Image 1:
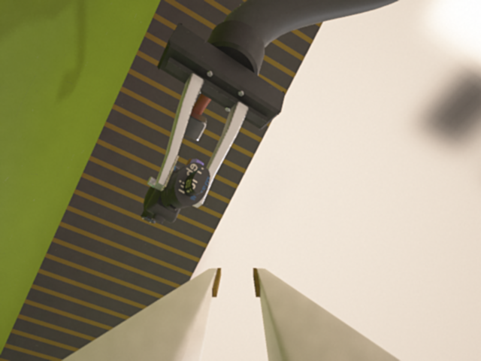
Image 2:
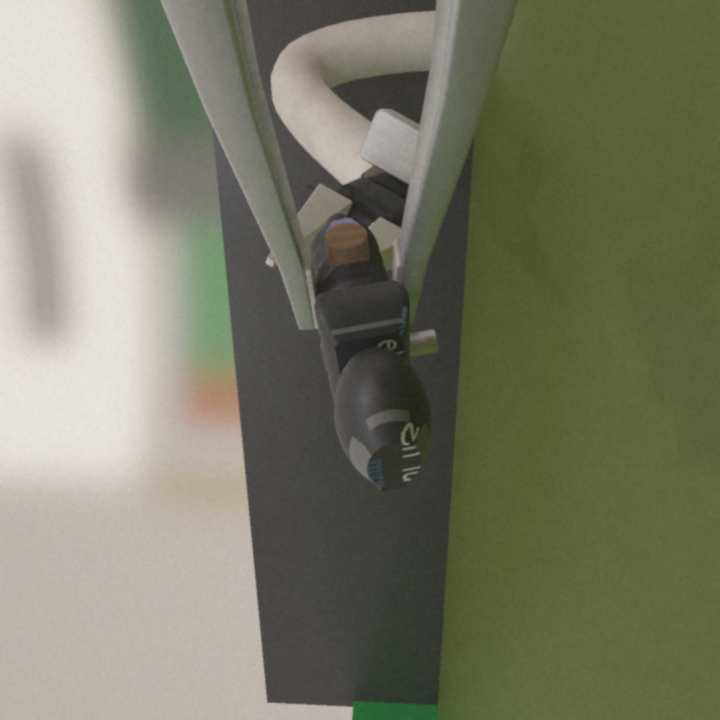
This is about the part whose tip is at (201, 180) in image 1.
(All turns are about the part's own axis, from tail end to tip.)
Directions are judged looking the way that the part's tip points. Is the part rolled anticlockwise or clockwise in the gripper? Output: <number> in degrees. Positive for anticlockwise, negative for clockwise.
3
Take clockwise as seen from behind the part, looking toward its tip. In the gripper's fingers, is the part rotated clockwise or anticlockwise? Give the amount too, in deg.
Anticlockwise, 3°
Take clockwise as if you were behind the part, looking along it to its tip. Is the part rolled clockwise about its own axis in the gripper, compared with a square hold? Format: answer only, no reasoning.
No
